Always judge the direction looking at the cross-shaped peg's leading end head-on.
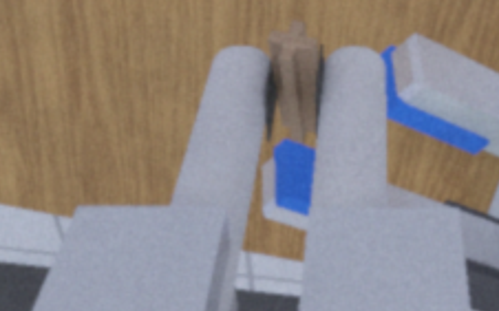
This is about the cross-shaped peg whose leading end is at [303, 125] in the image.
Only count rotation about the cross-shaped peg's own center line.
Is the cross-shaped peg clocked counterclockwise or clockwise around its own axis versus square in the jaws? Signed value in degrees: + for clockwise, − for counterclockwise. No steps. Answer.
-13.5
